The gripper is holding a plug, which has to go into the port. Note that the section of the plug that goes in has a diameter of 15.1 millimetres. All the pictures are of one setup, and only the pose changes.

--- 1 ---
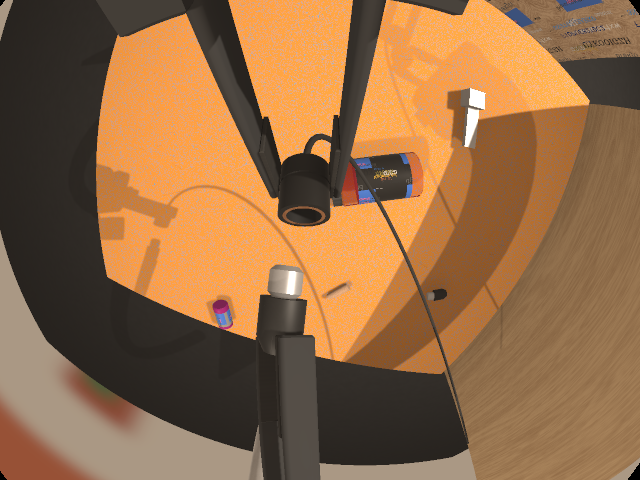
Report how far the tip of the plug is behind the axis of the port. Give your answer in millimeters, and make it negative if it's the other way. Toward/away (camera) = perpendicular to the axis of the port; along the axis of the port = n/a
9.5
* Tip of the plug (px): (287, 266)
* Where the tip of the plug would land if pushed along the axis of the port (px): (289, 224)

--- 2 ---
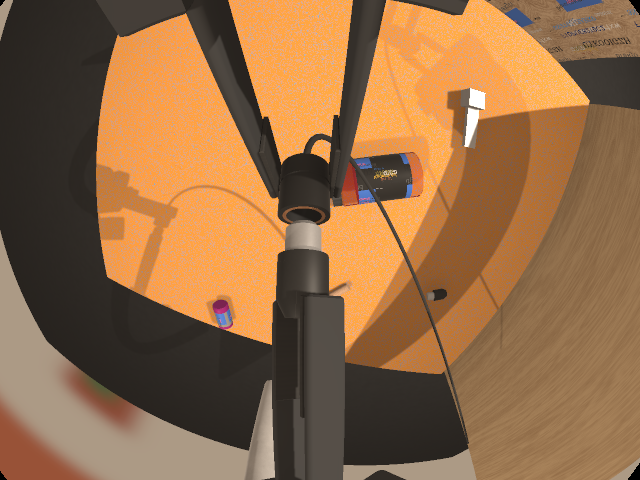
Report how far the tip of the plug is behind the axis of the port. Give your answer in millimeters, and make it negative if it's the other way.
0.0
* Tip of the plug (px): (303, 225)
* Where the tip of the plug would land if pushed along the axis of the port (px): (303, 216)

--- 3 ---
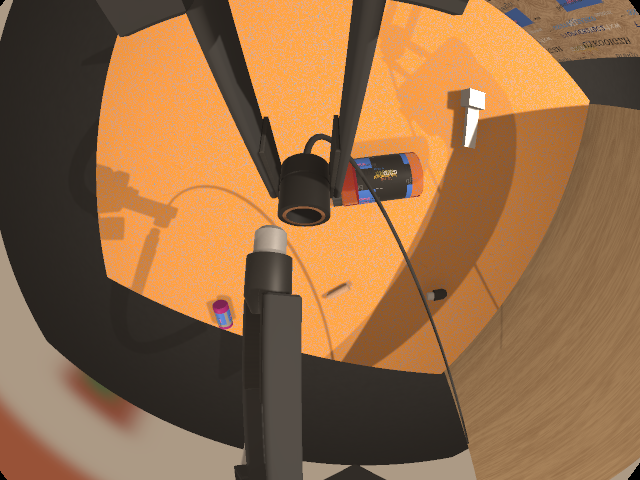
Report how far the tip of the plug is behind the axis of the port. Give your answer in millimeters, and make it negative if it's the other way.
10.6
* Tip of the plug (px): (271, 229)
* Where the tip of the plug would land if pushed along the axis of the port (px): (271, 224)

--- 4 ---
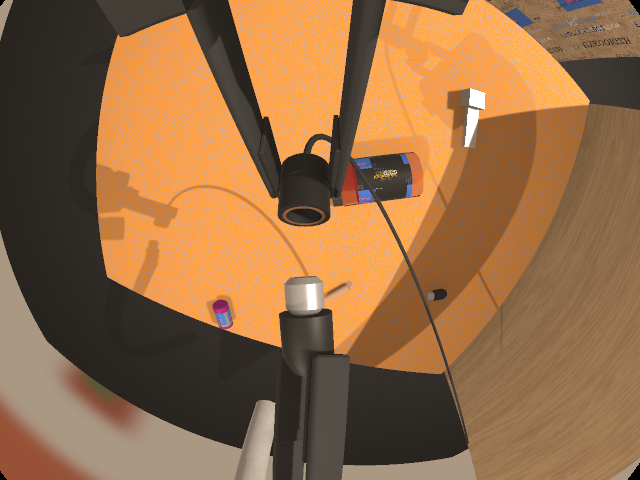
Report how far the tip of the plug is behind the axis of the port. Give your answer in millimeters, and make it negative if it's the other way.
-2.3
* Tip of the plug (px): (303, 277)
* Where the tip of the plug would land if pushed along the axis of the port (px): (304, 214)

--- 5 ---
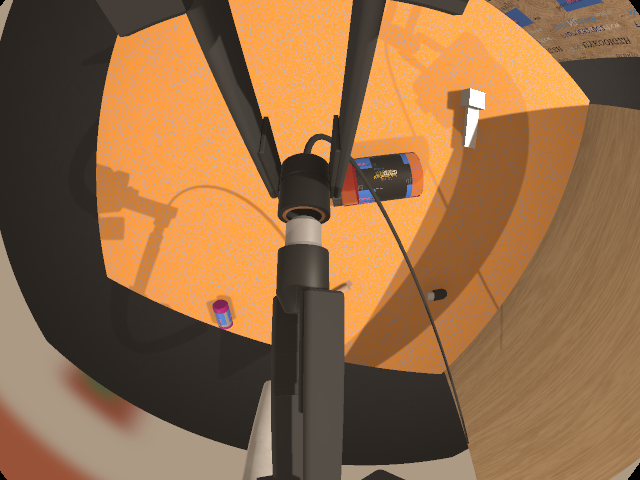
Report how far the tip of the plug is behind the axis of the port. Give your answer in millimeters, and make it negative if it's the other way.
0.0
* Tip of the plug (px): (303, 220)
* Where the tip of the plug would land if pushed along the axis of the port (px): (303, 216)

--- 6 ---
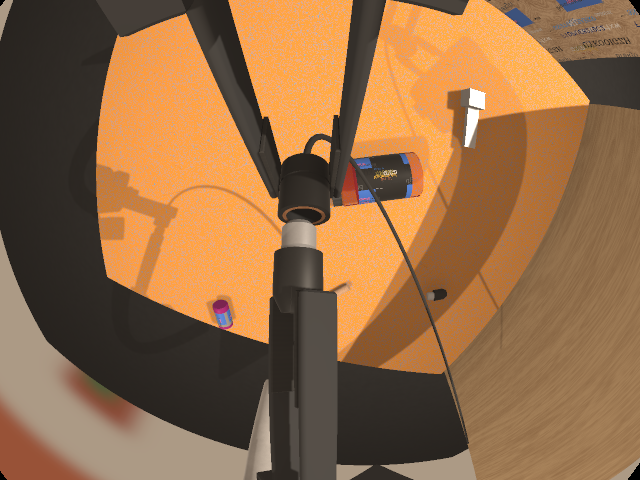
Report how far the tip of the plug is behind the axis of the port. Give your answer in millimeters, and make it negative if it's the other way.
4.3
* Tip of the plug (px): (299, 224)
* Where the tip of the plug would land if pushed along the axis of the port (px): (299, 220)

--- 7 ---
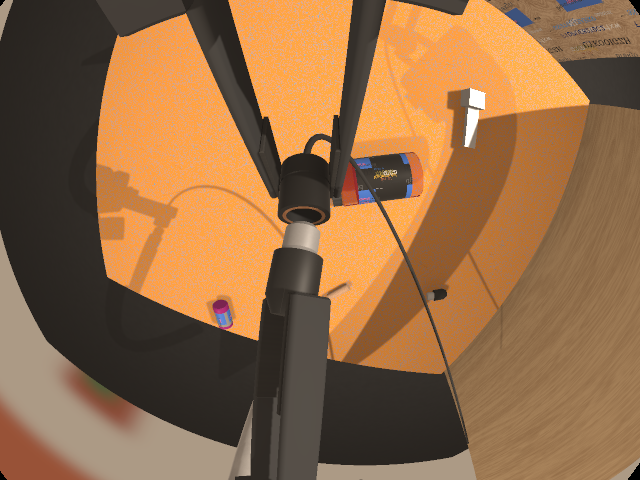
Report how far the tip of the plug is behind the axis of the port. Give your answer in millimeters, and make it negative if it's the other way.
1.9
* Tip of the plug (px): (304, 226)
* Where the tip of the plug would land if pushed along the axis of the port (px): (304, 218)

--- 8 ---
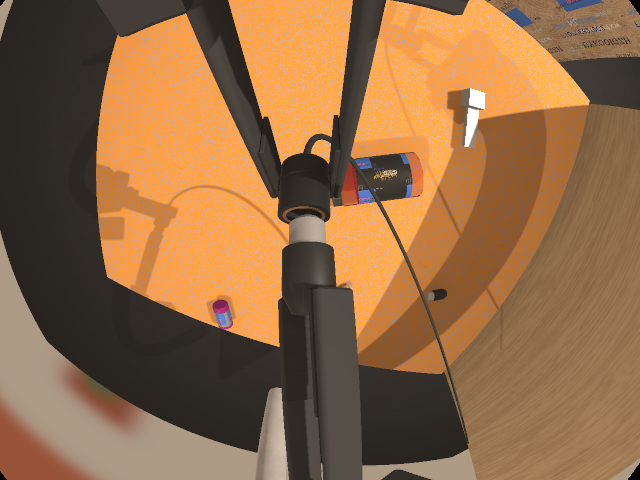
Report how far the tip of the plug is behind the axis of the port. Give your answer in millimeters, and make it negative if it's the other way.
-1.3
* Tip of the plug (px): (307, 220)
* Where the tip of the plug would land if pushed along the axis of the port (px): (307, 215)
